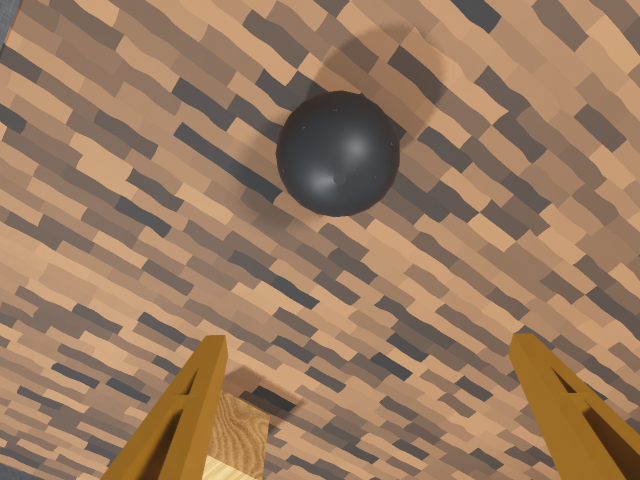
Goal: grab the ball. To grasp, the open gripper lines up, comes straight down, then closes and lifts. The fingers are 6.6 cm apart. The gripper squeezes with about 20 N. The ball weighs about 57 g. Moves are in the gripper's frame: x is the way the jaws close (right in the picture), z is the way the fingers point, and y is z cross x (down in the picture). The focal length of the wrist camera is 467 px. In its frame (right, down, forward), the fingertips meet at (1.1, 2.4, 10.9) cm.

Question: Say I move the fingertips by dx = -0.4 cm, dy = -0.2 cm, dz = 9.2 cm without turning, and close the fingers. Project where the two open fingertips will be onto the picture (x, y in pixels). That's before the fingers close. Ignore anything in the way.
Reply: (257, 184) and (422, 183)

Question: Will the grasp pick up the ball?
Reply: No

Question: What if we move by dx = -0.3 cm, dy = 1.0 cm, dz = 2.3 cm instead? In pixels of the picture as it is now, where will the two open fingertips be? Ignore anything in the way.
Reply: (236, 316) and (466, 315)

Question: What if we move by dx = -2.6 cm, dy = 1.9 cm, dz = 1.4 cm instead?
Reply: (151, 364) and (388, 362)

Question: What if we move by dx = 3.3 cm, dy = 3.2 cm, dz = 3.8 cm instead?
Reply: (356, 337) and (552, 336)

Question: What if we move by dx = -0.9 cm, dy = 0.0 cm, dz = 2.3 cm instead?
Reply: (209, 288) and (448, 287)

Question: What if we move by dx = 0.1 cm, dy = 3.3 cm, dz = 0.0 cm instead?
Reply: (244, 438) and (491, 438)
